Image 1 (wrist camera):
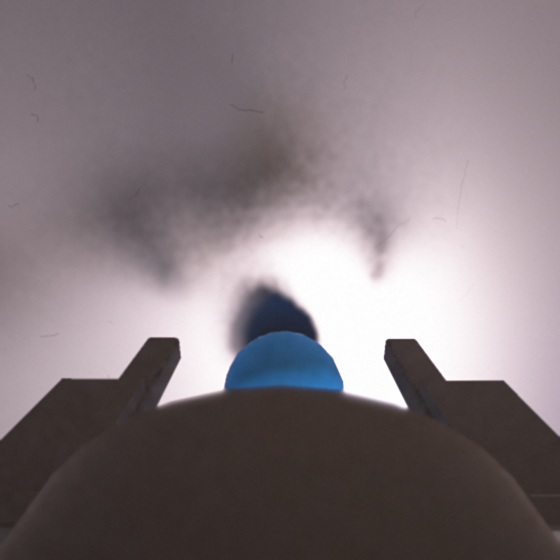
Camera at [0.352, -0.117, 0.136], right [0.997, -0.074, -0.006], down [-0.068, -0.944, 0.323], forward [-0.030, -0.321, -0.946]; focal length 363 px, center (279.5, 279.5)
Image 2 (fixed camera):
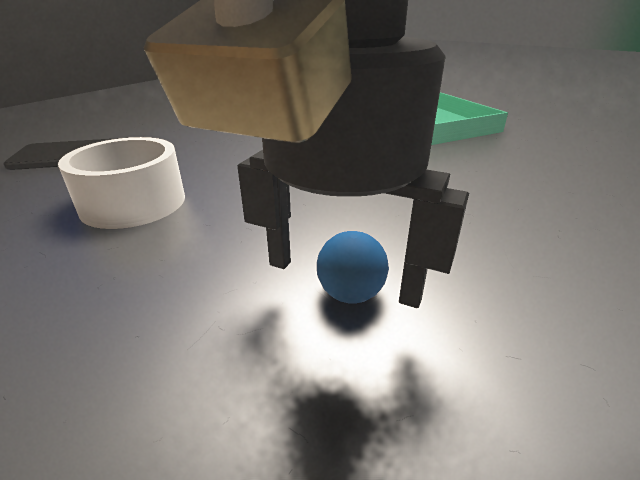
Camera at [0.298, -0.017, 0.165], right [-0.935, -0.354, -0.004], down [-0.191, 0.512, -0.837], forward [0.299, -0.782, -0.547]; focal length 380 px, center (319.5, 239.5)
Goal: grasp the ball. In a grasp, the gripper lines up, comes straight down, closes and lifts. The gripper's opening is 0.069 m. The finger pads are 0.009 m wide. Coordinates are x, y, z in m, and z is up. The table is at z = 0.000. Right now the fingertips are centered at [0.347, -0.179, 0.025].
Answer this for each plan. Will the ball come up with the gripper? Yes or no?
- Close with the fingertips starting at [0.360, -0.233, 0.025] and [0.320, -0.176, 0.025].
Yes
